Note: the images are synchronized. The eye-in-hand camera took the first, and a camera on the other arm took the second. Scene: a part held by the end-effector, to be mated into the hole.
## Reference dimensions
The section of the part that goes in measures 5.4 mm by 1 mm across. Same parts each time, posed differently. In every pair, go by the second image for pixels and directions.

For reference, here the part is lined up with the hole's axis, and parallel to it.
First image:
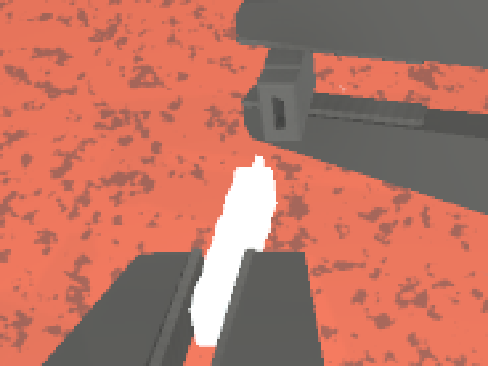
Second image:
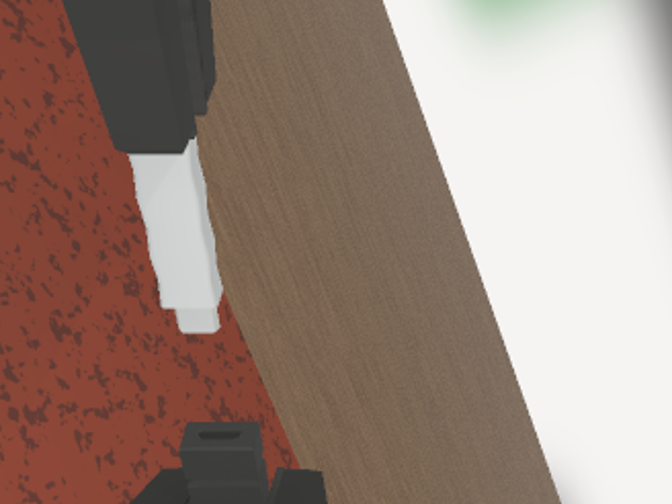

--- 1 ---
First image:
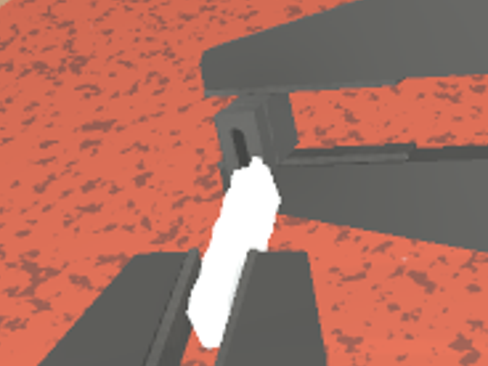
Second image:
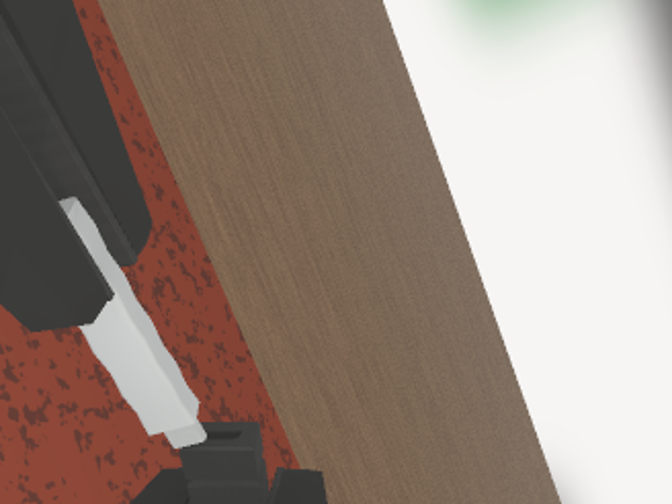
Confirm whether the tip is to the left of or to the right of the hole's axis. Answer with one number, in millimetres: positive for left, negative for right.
4
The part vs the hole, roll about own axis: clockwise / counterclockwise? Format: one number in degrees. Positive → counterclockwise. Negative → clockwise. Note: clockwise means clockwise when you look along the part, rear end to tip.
3
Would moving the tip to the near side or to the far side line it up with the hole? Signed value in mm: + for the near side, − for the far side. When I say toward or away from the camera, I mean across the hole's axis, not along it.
-2
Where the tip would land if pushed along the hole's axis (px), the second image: [190, 447]

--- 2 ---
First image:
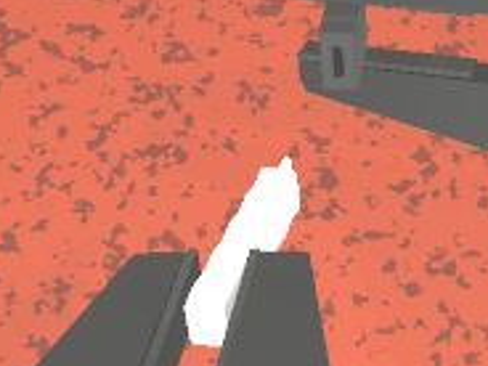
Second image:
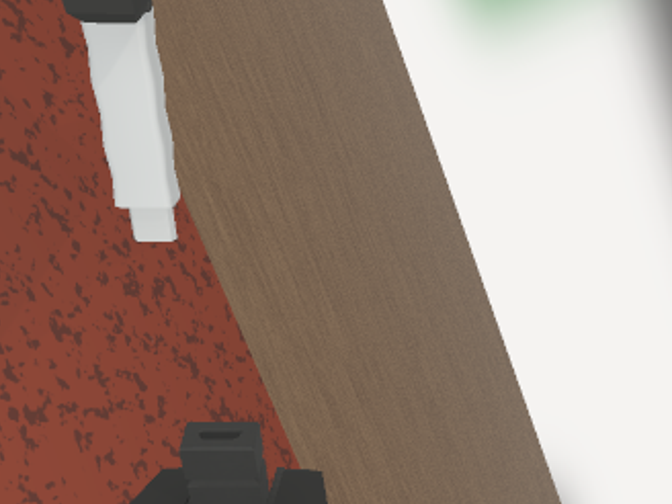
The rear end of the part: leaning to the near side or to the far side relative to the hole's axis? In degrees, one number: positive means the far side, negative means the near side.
7
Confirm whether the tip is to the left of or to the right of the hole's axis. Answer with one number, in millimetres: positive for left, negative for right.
3
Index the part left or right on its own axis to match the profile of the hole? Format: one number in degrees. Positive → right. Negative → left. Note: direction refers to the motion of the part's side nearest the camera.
0
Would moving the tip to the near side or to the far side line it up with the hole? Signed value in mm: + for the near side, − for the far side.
6
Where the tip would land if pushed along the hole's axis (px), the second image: [192, 412]

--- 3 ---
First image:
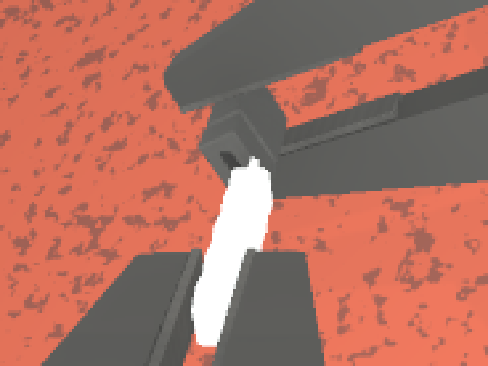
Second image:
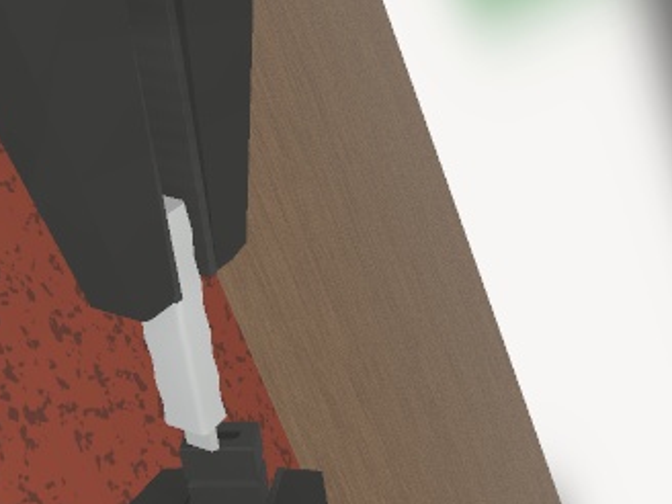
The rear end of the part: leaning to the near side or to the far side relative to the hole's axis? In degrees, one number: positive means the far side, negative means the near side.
0
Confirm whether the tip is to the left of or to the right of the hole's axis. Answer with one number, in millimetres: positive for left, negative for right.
3
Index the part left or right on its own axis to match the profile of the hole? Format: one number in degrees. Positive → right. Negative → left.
26
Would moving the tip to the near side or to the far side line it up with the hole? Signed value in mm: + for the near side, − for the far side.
-2
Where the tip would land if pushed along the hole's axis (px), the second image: [202, 446]
